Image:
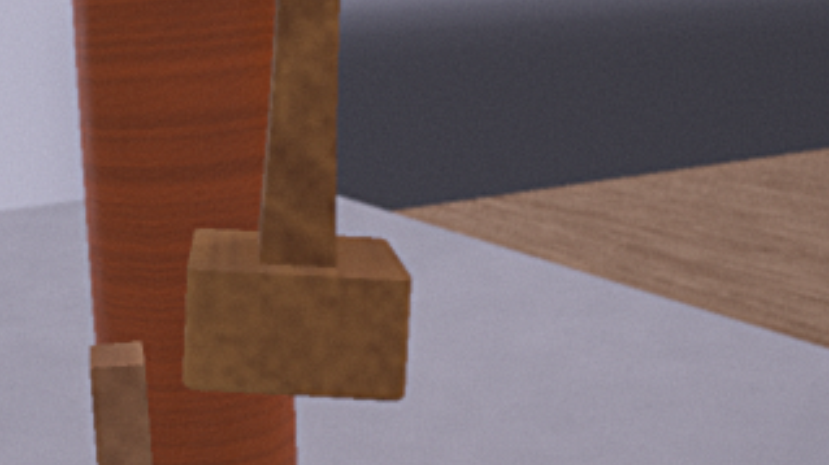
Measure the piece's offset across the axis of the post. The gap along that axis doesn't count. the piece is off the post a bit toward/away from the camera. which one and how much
toward, 9.4 mm
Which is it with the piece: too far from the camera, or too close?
Too close to the camera, 9.4 mm.
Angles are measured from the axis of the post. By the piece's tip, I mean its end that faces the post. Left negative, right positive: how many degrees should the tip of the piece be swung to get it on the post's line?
6°
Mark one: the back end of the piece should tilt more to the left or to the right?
left
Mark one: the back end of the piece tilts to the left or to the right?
right
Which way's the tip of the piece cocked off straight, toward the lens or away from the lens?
Toward
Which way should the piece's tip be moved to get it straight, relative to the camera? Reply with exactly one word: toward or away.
away
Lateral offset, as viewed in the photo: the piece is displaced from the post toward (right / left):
Right
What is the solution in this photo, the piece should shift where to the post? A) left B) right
A
